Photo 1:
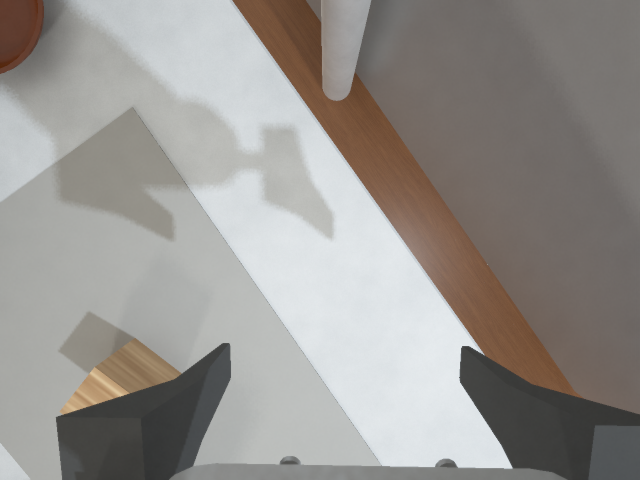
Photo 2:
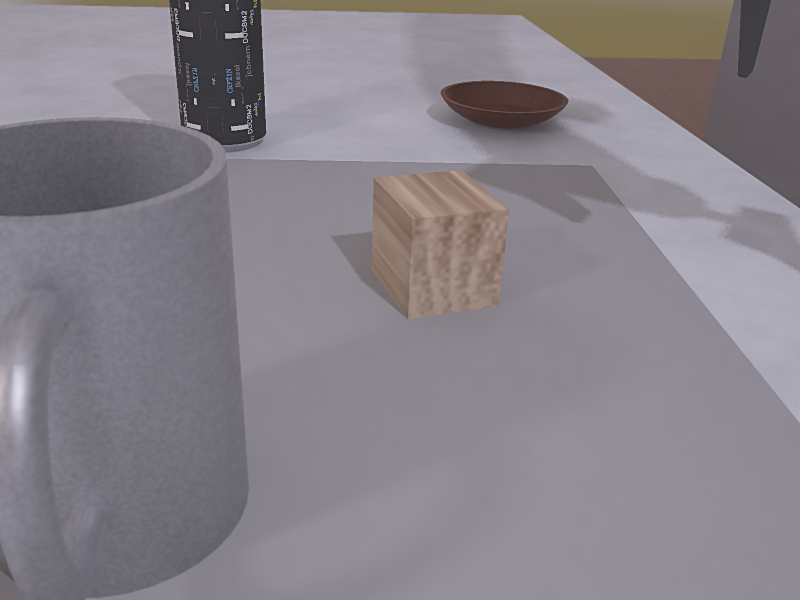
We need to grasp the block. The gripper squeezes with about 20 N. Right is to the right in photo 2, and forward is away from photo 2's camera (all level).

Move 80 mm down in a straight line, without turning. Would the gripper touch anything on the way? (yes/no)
no
